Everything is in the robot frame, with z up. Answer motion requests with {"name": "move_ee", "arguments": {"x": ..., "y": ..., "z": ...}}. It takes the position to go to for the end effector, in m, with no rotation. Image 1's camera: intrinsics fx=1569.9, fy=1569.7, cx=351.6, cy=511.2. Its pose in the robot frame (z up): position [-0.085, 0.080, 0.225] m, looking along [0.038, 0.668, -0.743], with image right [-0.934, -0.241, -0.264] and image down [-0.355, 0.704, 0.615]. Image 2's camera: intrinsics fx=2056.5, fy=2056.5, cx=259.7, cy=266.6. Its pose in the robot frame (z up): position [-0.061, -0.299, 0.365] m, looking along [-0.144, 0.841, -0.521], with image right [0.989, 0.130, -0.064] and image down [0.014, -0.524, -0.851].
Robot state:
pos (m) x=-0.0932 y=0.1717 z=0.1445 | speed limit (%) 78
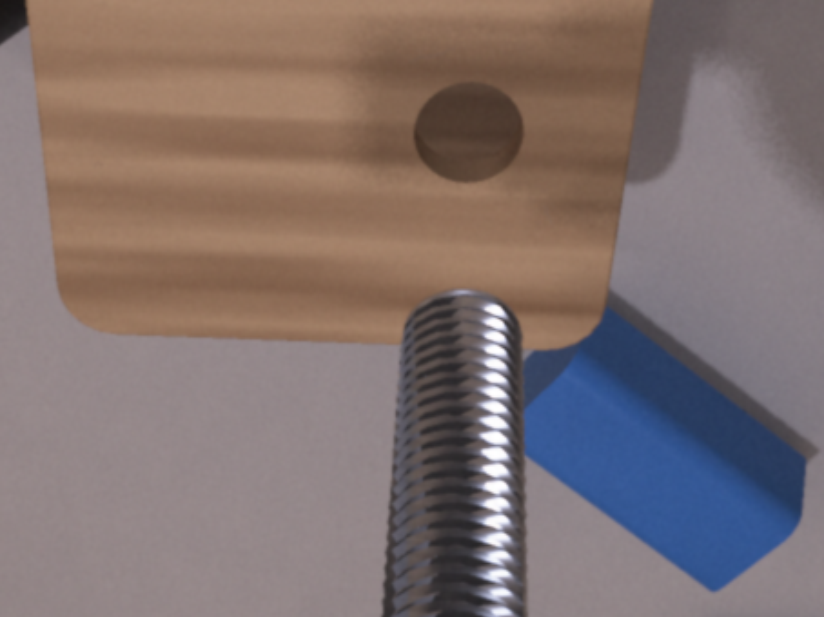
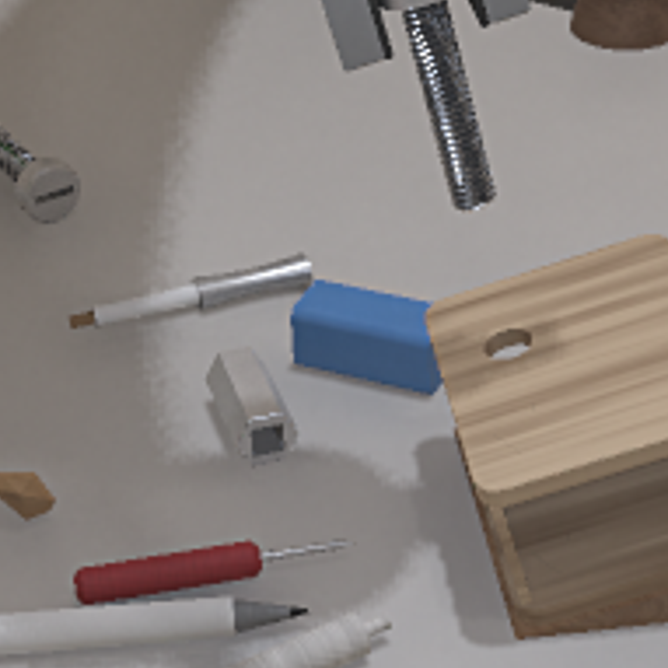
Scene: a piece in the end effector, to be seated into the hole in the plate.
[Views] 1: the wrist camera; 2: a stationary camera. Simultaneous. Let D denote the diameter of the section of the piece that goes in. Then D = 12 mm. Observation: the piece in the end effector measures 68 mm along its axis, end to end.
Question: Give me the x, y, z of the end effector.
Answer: x=-0.0932 y=0.1717 z=0.1445
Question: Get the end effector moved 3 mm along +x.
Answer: {"name": "move_ee", "arguments": {"x": -0.0902, "y": 0.1717, "z": 0.1445}}
